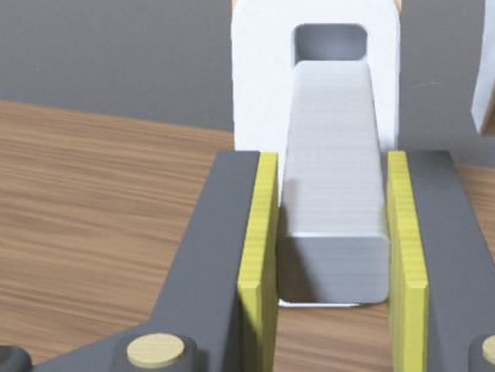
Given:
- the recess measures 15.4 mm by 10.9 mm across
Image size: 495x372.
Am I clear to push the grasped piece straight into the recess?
Yes. It's lined up and straight, so slide it straight in.
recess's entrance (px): [331, 51]
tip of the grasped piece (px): [332, 85]
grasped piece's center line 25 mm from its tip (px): [332, 130]
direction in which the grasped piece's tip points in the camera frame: [0.00, -0.32, 0.95]
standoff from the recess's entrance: 24 mm
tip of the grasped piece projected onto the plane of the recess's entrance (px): [332, 50]
